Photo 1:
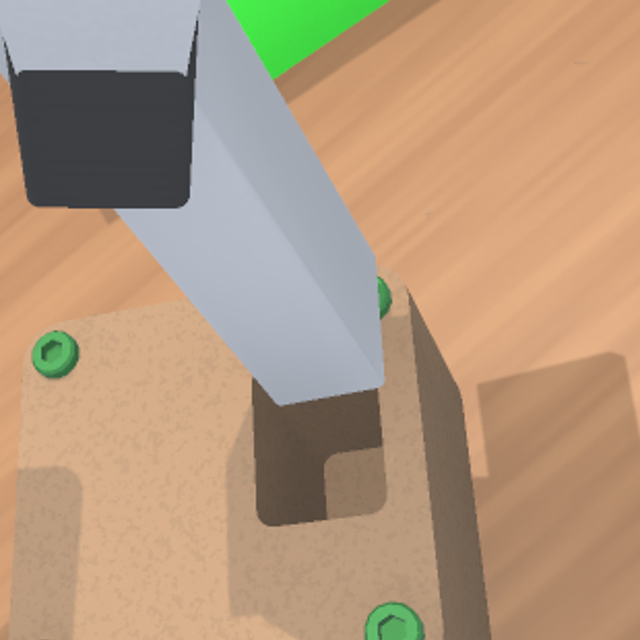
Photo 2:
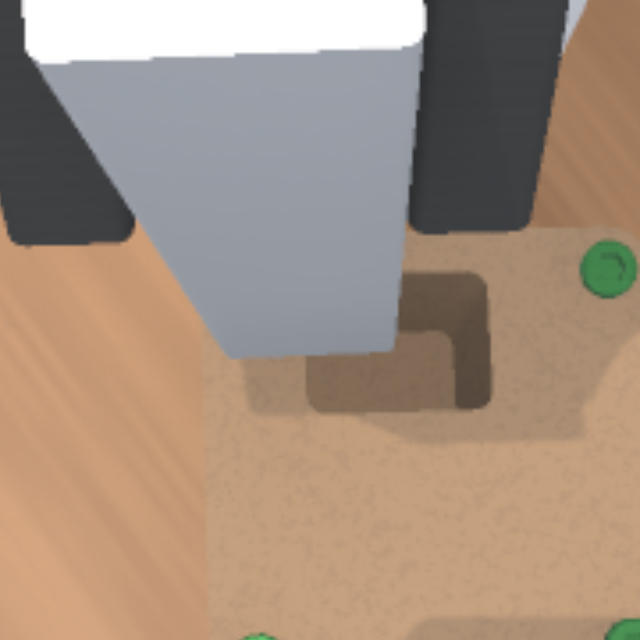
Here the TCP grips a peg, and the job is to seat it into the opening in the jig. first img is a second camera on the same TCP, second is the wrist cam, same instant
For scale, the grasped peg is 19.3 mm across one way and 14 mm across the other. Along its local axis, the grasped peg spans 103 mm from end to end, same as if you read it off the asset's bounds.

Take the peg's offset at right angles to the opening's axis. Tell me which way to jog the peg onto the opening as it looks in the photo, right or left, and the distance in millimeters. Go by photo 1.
Left, 4.0 millimeters
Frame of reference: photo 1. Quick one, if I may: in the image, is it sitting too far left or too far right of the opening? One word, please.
right
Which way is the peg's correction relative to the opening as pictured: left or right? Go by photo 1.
Left
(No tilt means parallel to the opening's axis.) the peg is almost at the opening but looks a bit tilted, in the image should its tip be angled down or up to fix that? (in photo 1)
its tip should be angled up.
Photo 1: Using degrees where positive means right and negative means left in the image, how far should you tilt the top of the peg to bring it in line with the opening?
2.9°
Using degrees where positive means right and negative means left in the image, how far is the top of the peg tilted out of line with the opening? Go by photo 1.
-2.9°
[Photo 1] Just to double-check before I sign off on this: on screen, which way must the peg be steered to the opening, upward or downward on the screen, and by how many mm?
Downward, 10.8 mm
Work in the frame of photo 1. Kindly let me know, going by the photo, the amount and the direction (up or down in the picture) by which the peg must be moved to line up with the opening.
Down, 10.8 mm
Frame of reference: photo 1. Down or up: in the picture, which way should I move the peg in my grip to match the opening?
down
